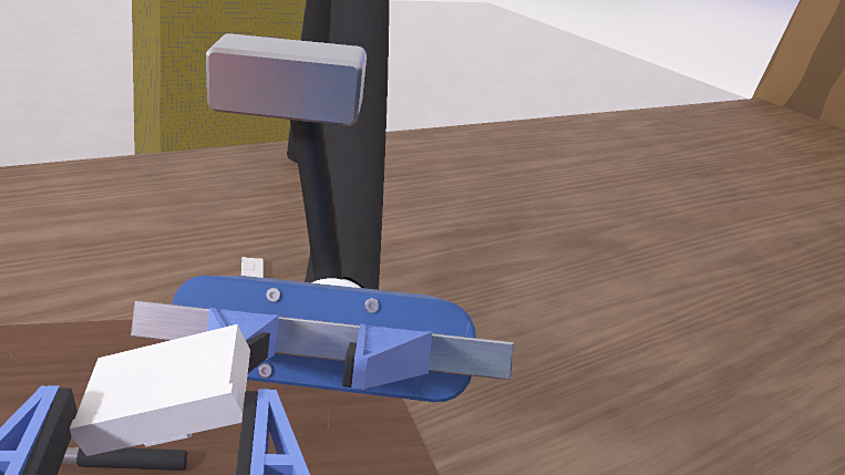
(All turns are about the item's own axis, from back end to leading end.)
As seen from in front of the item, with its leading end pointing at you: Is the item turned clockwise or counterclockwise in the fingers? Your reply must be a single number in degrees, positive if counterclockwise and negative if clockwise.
-19
